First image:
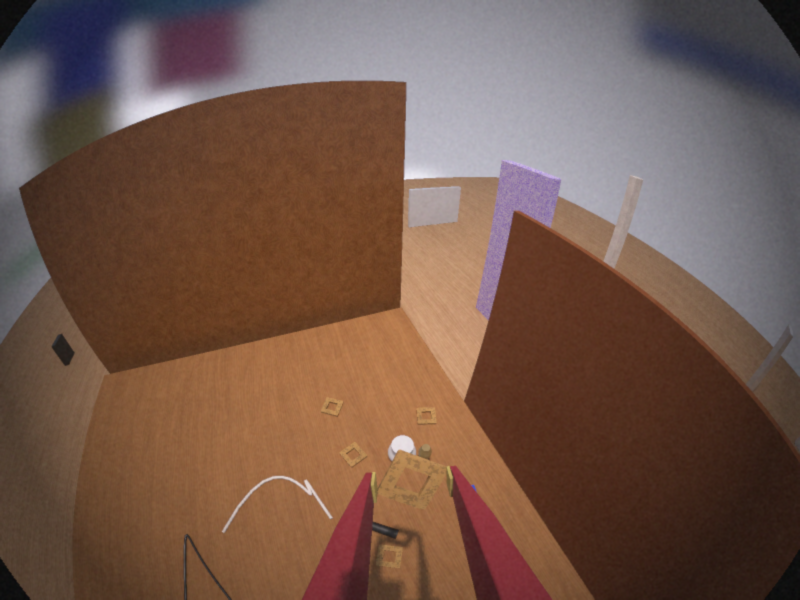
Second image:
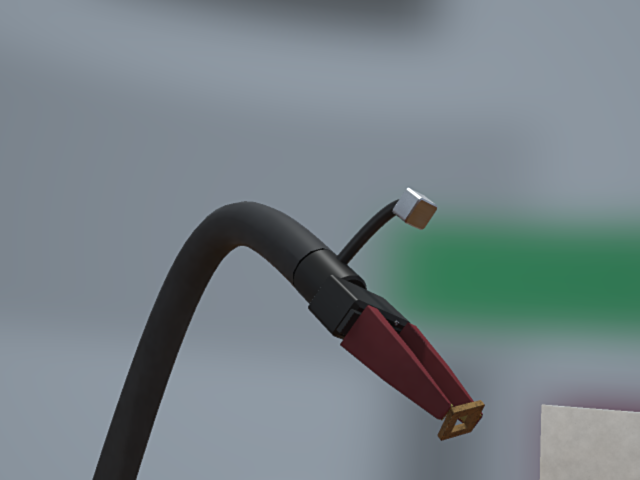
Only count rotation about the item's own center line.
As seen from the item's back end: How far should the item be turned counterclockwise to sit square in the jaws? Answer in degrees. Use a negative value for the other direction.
29

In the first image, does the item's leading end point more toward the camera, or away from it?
away

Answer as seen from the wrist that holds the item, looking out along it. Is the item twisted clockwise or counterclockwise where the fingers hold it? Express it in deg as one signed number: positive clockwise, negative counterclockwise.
29

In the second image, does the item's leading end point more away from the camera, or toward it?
toward
